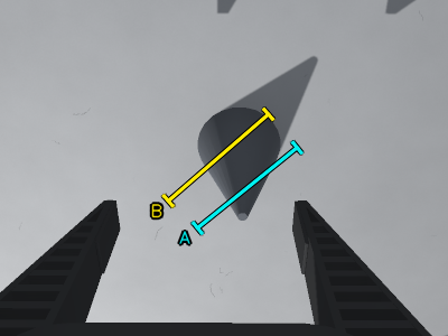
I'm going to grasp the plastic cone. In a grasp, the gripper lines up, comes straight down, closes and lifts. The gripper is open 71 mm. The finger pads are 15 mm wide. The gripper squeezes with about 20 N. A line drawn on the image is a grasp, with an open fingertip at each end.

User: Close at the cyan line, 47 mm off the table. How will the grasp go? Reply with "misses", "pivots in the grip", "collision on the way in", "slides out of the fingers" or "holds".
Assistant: holds
